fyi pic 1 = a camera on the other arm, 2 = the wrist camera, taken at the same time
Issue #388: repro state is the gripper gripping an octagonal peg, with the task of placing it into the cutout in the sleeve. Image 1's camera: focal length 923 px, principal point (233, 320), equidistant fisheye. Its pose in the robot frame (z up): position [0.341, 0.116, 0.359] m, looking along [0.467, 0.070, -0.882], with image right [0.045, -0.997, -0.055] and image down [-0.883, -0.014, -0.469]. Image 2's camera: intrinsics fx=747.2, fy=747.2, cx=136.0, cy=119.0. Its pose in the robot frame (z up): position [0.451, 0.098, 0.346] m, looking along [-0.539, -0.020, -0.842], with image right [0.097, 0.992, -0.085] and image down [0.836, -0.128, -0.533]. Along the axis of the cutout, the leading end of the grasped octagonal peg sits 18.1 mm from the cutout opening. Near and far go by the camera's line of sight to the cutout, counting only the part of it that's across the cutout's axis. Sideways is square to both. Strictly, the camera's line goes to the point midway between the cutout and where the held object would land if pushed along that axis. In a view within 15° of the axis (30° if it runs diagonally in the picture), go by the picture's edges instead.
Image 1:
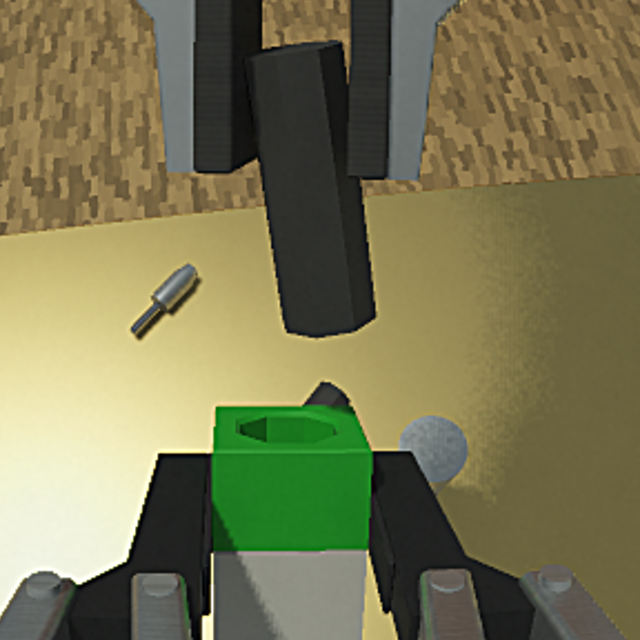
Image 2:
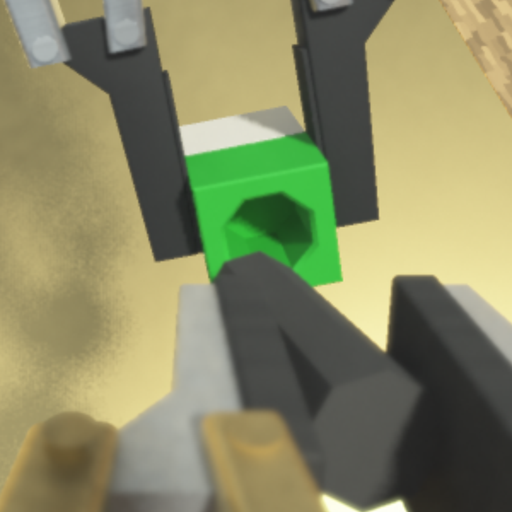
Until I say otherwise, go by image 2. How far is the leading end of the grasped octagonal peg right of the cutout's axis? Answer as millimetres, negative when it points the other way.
-6.4
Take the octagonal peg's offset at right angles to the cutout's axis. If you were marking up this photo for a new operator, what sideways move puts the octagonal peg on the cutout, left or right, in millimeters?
Right, 6.4 mm
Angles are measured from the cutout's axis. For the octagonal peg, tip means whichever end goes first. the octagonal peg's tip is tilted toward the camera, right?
no
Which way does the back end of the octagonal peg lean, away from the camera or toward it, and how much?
Toward the camera, 9 degrees.
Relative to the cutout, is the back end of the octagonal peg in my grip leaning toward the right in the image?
Yes
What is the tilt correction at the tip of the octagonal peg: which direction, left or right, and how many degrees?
Right, 11°
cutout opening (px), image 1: (288, 426)
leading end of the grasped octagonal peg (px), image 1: (328, 318)
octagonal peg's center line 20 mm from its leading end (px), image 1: (313, 199)
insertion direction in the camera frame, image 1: [0.00, 0.98, 0.20]
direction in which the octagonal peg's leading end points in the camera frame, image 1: [0.16, 0.92, 0.36]
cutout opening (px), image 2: (269, 237)
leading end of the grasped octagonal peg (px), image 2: (252, 298)
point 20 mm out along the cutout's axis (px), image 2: (293, 295)
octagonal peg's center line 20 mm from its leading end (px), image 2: (295, 349)
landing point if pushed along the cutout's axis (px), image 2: (236, 245)
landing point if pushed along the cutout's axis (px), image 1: (326, 425)
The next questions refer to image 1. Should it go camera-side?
Yes.
